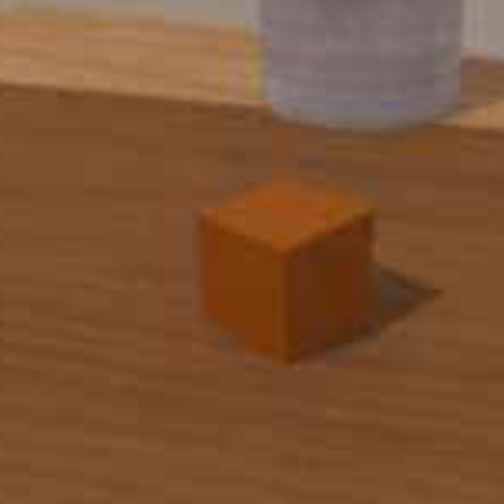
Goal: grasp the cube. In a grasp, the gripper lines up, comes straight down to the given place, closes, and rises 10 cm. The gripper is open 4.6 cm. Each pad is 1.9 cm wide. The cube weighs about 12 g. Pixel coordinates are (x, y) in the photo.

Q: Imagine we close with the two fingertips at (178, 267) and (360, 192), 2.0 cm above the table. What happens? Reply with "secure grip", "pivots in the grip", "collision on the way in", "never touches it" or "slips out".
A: secure grip
